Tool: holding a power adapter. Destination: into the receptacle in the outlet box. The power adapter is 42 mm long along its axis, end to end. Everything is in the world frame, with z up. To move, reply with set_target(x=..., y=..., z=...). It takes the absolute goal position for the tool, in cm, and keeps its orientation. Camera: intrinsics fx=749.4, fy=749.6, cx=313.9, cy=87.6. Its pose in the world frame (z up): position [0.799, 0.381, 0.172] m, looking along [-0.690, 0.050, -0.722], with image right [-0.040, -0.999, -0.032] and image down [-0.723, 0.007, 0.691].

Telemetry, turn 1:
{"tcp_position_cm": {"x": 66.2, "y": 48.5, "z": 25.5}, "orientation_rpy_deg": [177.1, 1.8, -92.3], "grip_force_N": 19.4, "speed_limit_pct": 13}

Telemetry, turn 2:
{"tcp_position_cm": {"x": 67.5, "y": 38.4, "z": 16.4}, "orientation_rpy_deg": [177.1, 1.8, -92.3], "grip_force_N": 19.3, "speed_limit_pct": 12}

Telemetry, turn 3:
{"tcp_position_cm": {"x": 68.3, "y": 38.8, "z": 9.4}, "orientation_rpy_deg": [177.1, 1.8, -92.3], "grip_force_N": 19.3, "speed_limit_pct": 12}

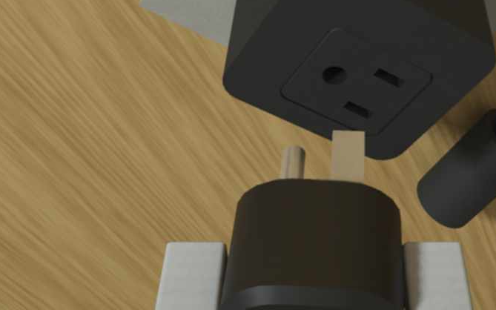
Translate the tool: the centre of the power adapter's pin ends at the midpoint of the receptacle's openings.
set_target(x=67.8, y=38.1, z=6.9)
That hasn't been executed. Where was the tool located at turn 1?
{"x": 66.2, "y": 48.5, "z": 25.5}
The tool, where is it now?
{"x": 68.3, "y": 38.8, "z": 9.4}
